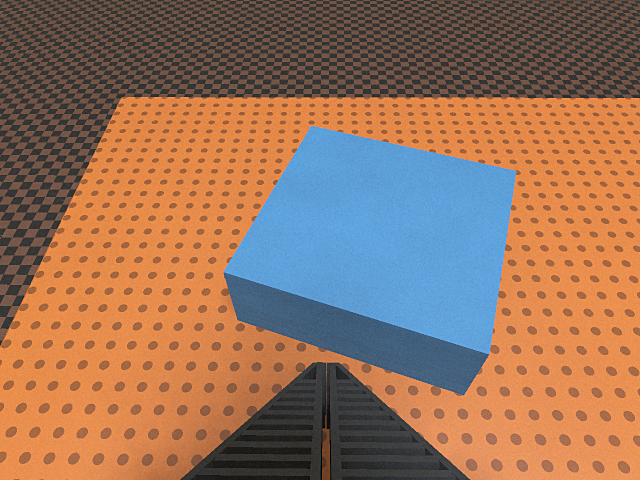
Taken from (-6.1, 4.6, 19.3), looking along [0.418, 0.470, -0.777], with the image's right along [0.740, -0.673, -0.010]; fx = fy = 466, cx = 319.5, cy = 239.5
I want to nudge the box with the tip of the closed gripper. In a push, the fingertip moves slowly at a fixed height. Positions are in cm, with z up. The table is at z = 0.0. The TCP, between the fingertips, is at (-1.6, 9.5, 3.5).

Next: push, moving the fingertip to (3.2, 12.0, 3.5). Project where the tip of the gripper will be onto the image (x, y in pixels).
(368, 258)

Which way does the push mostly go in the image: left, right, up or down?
up

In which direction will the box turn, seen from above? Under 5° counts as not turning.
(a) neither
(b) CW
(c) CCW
a

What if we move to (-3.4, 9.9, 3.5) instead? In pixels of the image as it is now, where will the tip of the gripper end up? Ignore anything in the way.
(279, 400)

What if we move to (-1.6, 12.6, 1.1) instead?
(276, 343)
